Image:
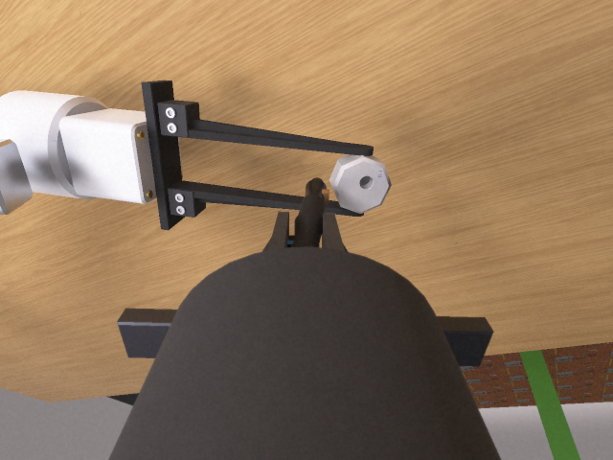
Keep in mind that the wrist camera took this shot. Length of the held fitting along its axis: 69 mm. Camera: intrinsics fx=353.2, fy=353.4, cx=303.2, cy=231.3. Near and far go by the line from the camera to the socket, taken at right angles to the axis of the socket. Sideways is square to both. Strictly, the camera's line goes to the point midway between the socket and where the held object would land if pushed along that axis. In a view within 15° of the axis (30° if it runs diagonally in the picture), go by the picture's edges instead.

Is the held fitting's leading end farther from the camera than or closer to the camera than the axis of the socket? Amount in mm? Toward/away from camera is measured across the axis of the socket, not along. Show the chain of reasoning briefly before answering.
Tip at [317, 182], socket at [366, 182]
Gap along the axis ≈ 1.8 mm
Pushed straight in, it lands at [316, 181]
Its miss has a component of 22.7 px closer to the camera
Scale that way ≈ 1.79 px/mm
Offset = 22.7 / 1.79 = 12.7 mm
=> 12.7 mm closer
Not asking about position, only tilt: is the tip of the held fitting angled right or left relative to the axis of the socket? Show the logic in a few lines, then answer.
Tip at [317, 182]
50 mm back along its center line: [307, 234]
If it were straight, that would be at [327, 222]
The difference has a component of 23.9 px left
At about 2.5 px/mm, that's 23.9 / 2.5 = 9.6 mm
Its back end leans asin(9.6 / 50) = 11° that way, so its tip points right
=> Right
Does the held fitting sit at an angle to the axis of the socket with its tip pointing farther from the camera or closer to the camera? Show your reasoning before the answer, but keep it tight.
Tip at [317, 182]
50 mm back along its center line: [307, 234]
If it were straight, that would be at [327, 222]
The difference has a component of 4.0 px farther from the camera
At about 2.29 px/mm, that's 4.0 / 2.29 = 1.7 mm
Its back end leans asin(1.7 / 50) = 2° that way, so its tip points closer to the camera
=> Closer
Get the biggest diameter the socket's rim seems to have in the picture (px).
14
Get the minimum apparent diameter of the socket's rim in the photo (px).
13
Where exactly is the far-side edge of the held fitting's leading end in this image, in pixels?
[319, 188]
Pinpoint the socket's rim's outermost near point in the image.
[364, 177]
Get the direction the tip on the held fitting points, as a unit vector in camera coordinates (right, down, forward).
[0.11, -0.53, 0.84]
